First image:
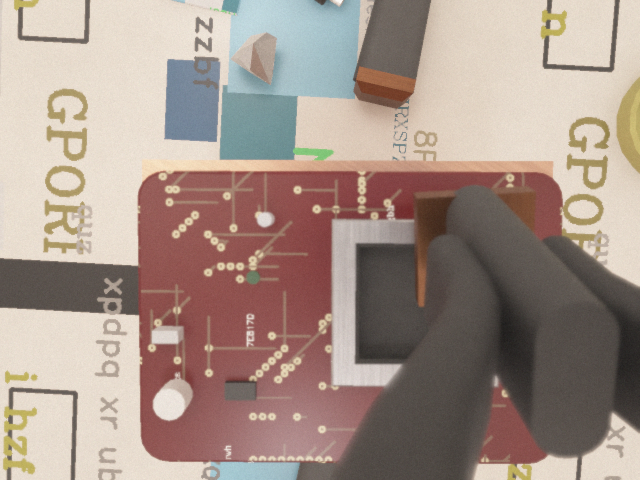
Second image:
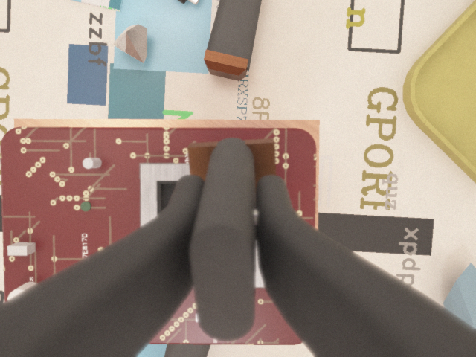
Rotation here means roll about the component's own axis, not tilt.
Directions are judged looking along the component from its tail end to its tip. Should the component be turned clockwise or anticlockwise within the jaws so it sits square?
clockwise
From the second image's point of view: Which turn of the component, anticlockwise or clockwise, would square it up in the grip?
clockwise
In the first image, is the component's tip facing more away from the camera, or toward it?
away
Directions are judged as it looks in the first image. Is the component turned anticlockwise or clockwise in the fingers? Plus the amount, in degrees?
anticlockwise, 4 deg
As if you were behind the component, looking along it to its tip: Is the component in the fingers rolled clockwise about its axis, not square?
no
